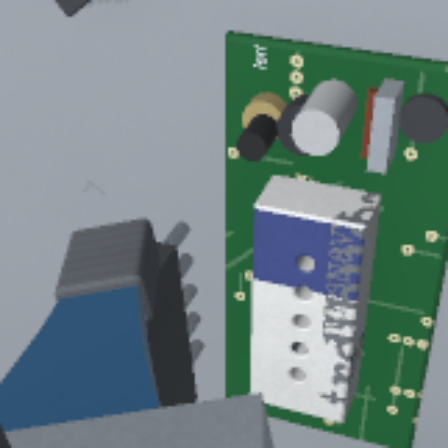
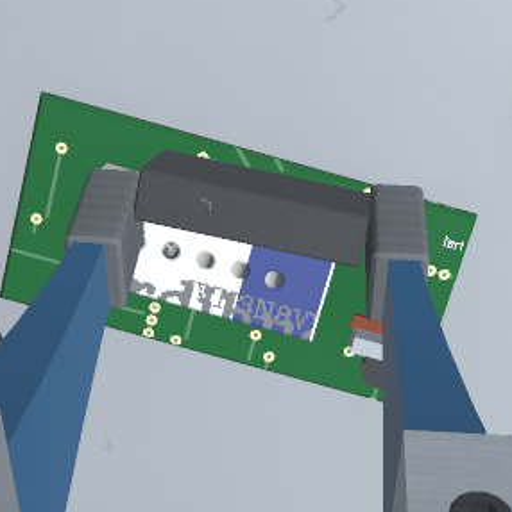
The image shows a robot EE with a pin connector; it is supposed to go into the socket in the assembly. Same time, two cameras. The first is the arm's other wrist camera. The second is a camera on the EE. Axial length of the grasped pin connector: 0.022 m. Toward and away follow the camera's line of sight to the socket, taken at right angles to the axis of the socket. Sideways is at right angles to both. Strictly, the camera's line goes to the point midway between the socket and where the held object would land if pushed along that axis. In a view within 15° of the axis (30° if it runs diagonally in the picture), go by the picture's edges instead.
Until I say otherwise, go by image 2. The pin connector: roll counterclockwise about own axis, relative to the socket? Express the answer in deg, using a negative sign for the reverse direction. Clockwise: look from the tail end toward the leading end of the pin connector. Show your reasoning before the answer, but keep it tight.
Across its leading end, its midline runs from (187, 165) to (351, 200)
Matched to the socket, that would run from (189, 159) to (349, 206)
So it's rolled about 4° counterclockwise
Final answer: +4
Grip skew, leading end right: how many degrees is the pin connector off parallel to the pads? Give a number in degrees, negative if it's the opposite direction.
+3
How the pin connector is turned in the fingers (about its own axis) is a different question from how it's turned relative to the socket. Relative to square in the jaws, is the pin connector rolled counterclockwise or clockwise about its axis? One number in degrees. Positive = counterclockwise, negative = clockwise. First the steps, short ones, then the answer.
Across its leading end, its midline runs from (187, 165) to (351, 200)
Square in the fingers, that would run from (186, 177) to (352, 188)
So it's rolled about 9° clockwise
Final answer: -9
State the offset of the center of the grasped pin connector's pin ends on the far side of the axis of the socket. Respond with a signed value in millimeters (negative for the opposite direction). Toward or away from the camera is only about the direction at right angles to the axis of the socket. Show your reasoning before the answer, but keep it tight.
Image 2: leading end at (269, 182), socket at (204, 261)
Image 1: leading end at (191, 288), socket at (301, 322)
Let g be the gap along the axis, d the offset away from image 2's camera, and s the offset to the right in image 2
s ≈ 4.3 mm
In image 2 it looks -13.0 mm out along the axis: 0.32 g + 0.95 d - 0.04 s = -13.0
In image 1 it looks 2.6 mm out along the axis: 0.65 g - 0.15 d - 0.74 s = 2.6
Solving: g = 5.4 mm, d = -15.3 mm
Final answer: -15.3
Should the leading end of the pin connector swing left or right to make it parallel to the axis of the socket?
Left
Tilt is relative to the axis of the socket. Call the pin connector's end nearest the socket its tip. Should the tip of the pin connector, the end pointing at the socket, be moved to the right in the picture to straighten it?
No
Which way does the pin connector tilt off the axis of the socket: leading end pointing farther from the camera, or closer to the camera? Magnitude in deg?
2° farther
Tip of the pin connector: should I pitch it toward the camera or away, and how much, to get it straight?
Toward, 2°
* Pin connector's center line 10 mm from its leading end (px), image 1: (161, 332)
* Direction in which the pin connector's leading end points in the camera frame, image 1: [0.40, -0.66, 0.64]
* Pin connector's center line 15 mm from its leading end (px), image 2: (256, 205)
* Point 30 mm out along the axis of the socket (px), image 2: (170, 338)
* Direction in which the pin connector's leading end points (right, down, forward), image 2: [0.07, -0.25, 0.97]
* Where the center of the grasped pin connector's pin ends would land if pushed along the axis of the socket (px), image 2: (272, 174)
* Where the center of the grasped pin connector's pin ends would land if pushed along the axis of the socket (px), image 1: (204, 268)
